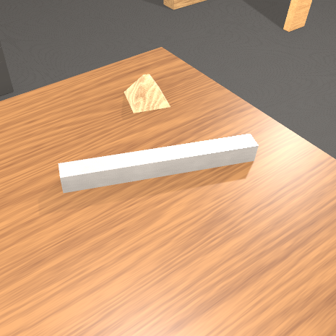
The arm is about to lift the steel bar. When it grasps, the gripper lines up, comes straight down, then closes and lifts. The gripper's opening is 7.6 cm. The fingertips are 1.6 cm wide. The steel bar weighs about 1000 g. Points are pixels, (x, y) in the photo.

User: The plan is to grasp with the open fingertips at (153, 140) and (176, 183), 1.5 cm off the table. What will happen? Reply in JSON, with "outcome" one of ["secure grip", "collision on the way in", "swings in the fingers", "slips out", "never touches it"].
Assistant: {"outcome": "secure grip"}
